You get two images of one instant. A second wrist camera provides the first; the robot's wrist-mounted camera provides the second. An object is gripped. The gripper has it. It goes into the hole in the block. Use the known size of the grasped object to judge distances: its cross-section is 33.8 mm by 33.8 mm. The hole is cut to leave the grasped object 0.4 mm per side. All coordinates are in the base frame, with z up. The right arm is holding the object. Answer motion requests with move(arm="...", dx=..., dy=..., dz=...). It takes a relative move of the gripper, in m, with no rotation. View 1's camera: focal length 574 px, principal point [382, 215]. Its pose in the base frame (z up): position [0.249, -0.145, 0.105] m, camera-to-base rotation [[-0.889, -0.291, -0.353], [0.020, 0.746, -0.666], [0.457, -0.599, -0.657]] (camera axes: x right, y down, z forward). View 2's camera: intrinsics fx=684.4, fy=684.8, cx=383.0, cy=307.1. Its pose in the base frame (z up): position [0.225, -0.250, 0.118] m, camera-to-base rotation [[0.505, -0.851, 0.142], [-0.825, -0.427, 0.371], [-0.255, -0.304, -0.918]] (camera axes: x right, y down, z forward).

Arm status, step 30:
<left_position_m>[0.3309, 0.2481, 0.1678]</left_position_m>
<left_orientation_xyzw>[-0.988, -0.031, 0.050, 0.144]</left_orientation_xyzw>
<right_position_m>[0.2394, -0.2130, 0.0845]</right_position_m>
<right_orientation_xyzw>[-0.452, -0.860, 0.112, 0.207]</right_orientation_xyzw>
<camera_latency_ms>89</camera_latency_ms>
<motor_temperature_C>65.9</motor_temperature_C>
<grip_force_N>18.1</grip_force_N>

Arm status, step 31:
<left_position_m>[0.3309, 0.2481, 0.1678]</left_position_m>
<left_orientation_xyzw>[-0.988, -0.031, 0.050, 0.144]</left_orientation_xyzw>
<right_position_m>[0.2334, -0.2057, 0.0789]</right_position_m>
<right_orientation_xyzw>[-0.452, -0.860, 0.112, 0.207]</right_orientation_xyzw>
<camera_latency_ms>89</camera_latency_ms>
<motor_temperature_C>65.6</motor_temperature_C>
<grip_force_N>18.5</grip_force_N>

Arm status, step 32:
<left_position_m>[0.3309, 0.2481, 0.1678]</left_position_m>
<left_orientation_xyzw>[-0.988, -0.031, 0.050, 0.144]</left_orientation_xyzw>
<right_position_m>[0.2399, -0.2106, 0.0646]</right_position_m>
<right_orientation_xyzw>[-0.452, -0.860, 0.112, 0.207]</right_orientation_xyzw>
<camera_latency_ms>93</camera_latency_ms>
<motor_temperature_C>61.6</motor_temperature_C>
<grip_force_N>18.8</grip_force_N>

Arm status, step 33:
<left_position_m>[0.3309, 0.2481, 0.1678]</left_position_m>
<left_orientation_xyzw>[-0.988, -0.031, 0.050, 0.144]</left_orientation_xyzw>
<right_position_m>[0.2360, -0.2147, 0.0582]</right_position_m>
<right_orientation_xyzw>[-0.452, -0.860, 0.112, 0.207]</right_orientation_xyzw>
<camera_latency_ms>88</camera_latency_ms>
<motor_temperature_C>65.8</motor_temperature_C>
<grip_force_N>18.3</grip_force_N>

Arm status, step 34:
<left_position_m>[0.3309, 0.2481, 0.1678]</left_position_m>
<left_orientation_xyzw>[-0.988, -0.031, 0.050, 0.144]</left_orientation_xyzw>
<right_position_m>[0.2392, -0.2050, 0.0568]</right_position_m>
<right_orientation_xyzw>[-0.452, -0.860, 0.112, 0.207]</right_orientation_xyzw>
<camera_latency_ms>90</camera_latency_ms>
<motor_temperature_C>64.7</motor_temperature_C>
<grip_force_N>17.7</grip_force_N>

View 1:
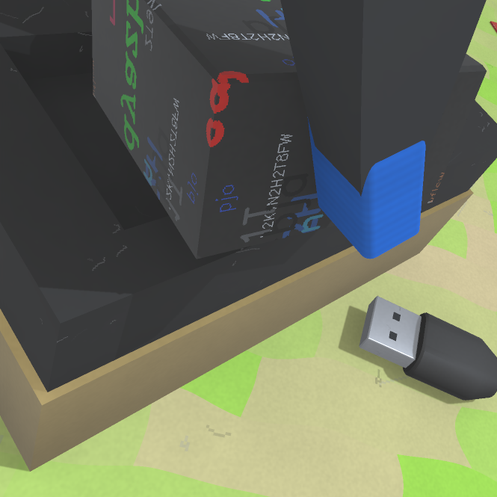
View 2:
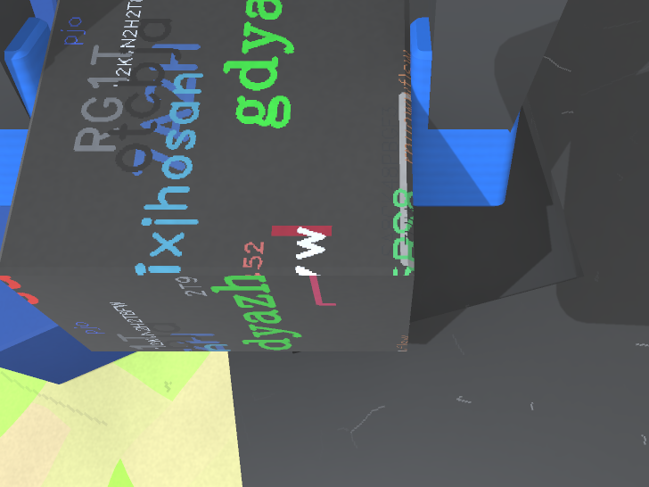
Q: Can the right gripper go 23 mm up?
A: move(arm="right", dx=0.0000, dy=0.0000, dz=0.0230)
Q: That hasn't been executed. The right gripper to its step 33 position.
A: move(arm="right", dx=-0.0032, dy=-0.0097, dz=0.0014)
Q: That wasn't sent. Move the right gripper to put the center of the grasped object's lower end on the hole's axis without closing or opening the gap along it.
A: move(arm="right", dx=0.0125, dy=-0.0107, dz=0.0000)
